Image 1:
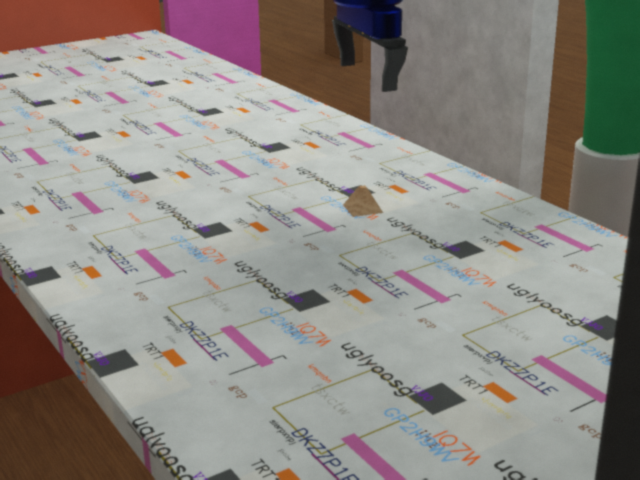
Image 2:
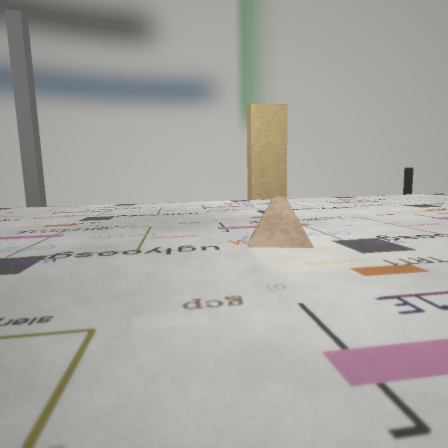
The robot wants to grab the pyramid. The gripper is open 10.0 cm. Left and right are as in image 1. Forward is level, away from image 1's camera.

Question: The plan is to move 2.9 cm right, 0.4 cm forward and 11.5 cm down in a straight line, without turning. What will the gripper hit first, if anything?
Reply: Nothing
